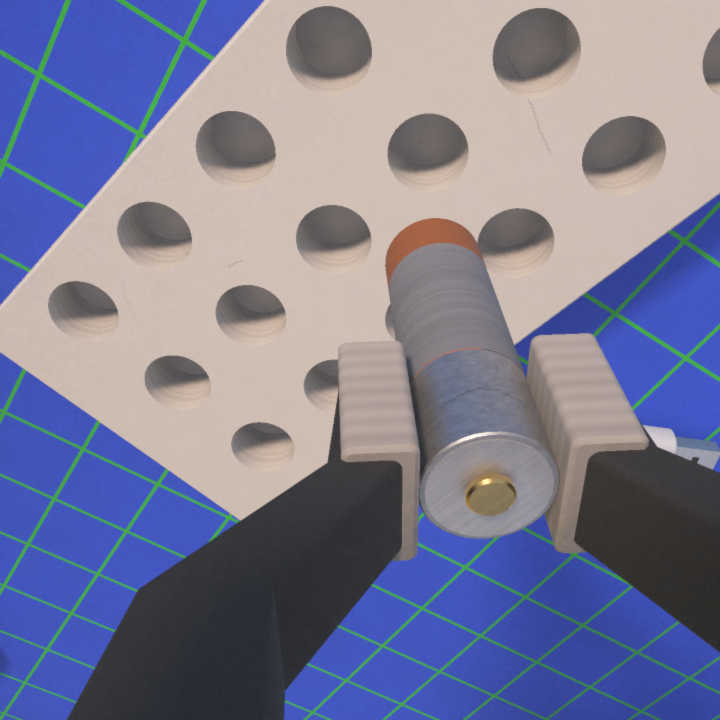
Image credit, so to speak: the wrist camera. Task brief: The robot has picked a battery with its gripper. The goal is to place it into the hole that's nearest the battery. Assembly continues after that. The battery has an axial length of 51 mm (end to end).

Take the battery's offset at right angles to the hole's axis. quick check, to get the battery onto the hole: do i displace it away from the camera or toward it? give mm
toward the camera, 2.8 mm
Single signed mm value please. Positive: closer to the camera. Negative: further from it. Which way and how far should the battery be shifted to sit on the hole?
2.8
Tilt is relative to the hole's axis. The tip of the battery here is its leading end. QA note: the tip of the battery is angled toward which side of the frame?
Left
